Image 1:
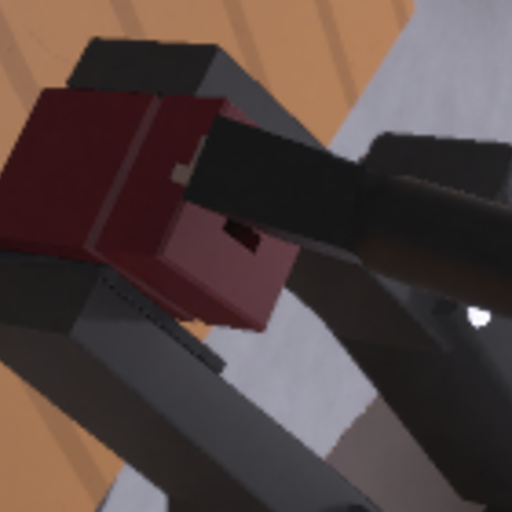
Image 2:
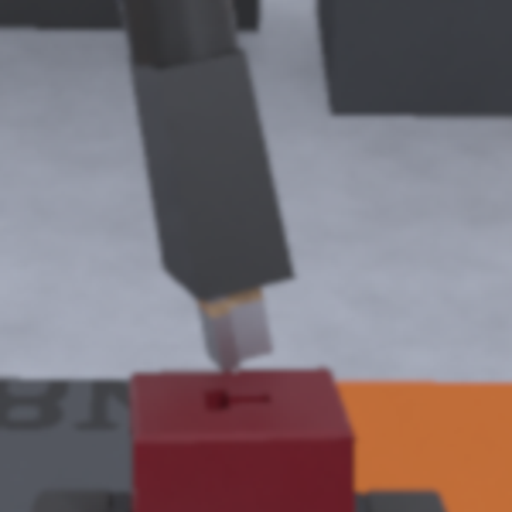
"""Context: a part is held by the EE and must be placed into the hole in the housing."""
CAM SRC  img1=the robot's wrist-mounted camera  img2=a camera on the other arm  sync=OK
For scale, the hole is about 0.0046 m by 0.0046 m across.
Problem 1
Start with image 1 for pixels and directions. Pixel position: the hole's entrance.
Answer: (248, 218)

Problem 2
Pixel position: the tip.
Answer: (198, 162)

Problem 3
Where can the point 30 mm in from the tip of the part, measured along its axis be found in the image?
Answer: (466, 249)

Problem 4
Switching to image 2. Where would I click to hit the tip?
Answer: (243, 358)

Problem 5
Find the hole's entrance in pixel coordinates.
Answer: (237, 399)

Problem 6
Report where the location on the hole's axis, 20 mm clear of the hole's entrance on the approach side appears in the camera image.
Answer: (236, 115)

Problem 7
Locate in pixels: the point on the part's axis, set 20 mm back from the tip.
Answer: (192, 90)

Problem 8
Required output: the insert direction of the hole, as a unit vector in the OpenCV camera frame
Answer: [0.00, 0.95, 0.32]

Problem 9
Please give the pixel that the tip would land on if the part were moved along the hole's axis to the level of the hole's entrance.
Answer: (243, 365)

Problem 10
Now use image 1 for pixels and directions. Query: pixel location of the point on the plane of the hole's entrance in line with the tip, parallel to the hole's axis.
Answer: (193, 162)

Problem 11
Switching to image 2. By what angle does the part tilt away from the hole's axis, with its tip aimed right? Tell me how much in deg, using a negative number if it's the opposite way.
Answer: 10

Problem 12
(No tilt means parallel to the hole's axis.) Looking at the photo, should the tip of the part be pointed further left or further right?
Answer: It should be pointed further left.

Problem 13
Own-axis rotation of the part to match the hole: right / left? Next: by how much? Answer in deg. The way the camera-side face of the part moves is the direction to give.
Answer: Left, 11 degrees

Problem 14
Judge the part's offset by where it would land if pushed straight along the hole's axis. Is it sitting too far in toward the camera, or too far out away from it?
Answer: Too far out away from it

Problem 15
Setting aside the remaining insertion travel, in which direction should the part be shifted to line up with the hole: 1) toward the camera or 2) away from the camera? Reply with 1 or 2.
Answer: 1
